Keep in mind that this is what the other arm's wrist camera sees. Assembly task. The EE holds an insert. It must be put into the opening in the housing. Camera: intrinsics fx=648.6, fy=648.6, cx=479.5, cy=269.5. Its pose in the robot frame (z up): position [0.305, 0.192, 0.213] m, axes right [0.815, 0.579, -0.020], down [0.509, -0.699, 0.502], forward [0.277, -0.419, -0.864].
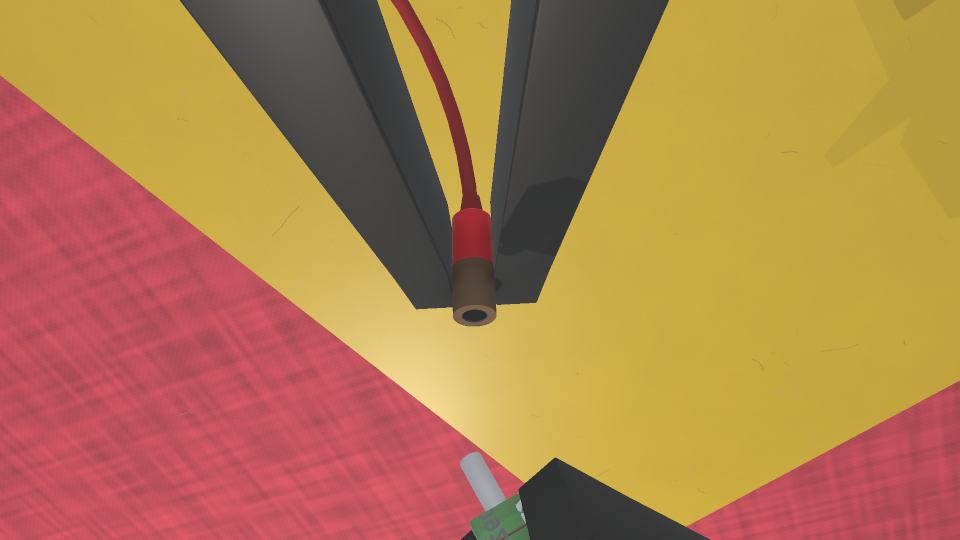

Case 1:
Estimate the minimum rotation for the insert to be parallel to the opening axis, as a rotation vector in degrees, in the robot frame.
[19, -16, -12]

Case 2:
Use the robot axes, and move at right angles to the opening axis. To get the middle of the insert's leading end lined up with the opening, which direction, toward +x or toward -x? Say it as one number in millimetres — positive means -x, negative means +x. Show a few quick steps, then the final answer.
Move to the right ≈ 1.6 mm, along [0.81, 0.59, -0.05]
Move away from the viewer ≈ -2.5 mm, along [0.51, -0.74, -0.44]
x: 1.6 × 0.81 + -2.5 × 0.51 = 0.0 mm
So: 0.0

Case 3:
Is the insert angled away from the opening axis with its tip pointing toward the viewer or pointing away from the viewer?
Away

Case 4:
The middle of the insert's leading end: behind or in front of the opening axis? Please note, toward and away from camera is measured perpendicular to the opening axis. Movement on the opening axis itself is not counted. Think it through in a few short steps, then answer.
Tip at x=469, y=458, opening at x=474, y=316
Gap along the axis ≈ 27.4 mm
Pushed straight in, it lands at x=466, y=322
Its miss has a component of 6.2 px away from the viewer
Scale that way ≈ 2.48 px/mm
Offset = 6.2 / 2.48 = 2.5 mm
So: Behind

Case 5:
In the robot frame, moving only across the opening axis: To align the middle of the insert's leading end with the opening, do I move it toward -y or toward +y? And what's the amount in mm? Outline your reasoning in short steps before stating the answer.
Move to the right ≈ 1.6 mm, along [0.81, 0.59, -0.05]
Move away from the viewer ≈ -2.5 mm, along [0.51, -0.74, -0.44]
y: 1.6 × 0.59 + -2.5 × -0.74 = 2.8 mm
So: +y, 2.8 mm

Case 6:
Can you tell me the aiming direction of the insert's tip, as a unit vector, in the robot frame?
[-0.57, -0.05, -0.82]

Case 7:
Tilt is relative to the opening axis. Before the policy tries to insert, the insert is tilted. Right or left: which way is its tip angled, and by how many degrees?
Left, 27 degrees

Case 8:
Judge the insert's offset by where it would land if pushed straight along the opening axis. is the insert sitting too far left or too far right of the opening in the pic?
too far left

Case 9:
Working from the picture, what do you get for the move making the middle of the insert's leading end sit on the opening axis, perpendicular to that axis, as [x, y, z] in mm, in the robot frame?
[0.0, 2.8, 1.0]
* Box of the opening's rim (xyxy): [462, 310, 486, 321]
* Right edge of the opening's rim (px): x=486, y=315
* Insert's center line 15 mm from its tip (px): x=512, y=535
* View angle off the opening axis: 60°
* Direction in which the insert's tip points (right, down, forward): [-0.48, -0.66, 0.58]
